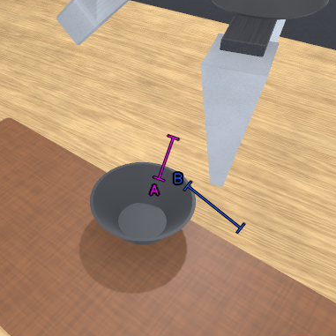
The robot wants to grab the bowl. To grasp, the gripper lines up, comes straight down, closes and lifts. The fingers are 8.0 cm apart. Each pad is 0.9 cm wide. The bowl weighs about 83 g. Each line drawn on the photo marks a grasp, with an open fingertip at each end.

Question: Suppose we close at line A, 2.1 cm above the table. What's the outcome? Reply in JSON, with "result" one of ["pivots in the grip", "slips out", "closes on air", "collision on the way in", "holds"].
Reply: {"result": "collision on the way in"}
